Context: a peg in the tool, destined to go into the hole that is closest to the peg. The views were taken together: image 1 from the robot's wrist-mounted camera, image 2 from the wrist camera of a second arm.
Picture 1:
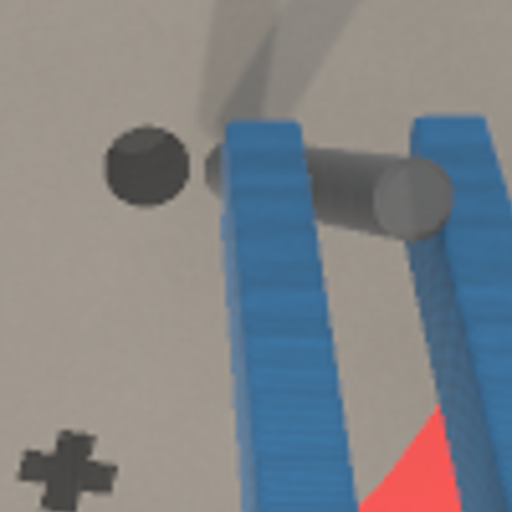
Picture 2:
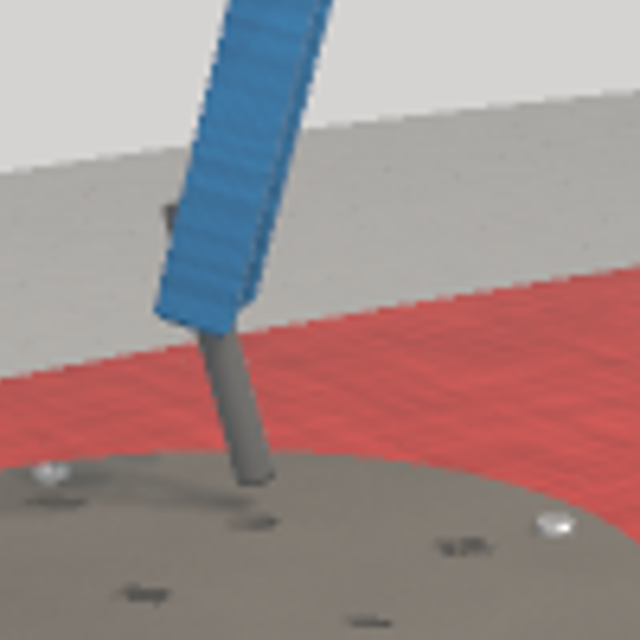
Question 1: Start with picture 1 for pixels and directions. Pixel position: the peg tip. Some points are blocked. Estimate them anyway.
(233, 170)
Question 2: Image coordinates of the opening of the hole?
(147, 167)
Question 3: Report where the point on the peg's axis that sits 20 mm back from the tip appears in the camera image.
(315, 184)
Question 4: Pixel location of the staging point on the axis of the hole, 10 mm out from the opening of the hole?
(158, 208)
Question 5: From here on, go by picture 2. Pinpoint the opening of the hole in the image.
(250, 522)
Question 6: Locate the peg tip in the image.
(257, 483)
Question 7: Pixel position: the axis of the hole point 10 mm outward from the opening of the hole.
(247, 448)
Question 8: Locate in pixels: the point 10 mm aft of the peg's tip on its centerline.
(237, 410)
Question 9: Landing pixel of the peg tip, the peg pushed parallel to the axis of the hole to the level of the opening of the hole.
(258, 507)
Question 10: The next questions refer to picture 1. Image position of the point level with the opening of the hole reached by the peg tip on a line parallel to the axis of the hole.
(228, 158)
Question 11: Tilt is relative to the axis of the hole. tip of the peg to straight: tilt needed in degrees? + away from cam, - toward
-12.0°
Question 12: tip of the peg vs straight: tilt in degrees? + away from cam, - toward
+12.0°
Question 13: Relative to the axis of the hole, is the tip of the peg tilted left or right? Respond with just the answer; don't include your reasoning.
Left
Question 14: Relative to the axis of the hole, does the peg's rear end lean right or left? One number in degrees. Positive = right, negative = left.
13.6
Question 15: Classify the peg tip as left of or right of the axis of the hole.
Right
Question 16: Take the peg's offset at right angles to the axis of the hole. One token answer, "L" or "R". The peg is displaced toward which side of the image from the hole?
R
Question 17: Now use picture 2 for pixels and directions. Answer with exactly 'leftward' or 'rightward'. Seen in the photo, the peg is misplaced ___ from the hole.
rightward
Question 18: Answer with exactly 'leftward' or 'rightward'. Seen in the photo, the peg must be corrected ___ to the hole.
leftward
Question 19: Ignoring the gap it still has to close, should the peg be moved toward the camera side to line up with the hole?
Yes
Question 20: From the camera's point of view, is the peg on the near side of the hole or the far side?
The far side.
